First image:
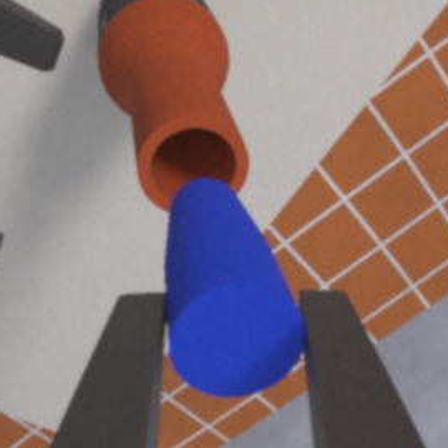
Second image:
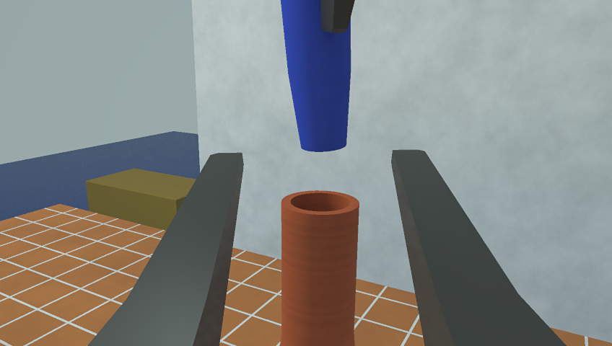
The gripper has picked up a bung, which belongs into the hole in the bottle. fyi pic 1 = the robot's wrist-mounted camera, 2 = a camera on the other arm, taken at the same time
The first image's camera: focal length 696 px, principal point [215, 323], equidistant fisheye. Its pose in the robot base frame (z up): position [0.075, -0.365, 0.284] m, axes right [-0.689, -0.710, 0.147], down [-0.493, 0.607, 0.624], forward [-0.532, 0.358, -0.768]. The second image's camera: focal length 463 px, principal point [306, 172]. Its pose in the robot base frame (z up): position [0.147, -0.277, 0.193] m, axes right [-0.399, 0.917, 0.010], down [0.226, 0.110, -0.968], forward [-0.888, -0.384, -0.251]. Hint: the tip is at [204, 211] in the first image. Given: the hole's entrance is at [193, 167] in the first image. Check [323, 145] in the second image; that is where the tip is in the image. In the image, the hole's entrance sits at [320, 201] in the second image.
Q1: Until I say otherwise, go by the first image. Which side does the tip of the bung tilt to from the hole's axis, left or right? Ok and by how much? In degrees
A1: 0 degrees
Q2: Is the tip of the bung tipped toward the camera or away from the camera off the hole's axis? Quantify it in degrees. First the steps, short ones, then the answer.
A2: Tip at [204, 211]
30 mm back along its center line: [224, 288]
If it were straight, that would be at [229, 302]
The difference has a component of 14.7 px toward the camera
At about 4.9 px/mm, that's 14.7 / 4.9 = 3.0 mm
Its back end leans asin(3.0 / 30) = 6° that way, so its tip points away from the camera
So: Away, 6 degrees
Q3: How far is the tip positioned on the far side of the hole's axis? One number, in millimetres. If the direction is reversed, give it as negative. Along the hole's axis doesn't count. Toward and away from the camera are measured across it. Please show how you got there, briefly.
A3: The first image: tip at [204, 211], hole at [193, 167]
The second image: tip at [323, 145], hole at [320, 201]
Let g be the gap along the axis, d the offset away from the first image's camera, and s the offset to the right in the first image
s ≈ -0.1 mm
In the first image it looks 8.9 mm out along the axis: 0.45 g + 0.89 d = 8.9
In the second image it looks 17.3 mm out along the axis: 0.95 g + 0.19 d + 0.25 s = 17.3
Solving: g = 18.1 mm, d = 0.9 mm
So: +0.9
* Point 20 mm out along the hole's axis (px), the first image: [205, 212]
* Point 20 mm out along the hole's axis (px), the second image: [321, 139]
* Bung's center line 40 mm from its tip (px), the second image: [315, 9]
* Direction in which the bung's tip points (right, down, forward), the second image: [0.07, 0.95, 0.31]
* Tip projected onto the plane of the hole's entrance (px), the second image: [322, 201]
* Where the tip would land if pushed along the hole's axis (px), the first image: [193, 171]
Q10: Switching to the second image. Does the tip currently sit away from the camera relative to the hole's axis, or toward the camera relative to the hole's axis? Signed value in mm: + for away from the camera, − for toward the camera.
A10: +0.4
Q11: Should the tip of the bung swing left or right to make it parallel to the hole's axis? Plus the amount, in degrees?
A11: Left, 4 degrees
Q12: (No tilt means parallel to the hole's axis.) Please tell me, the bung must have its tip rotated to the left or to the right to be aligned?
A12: To the left.
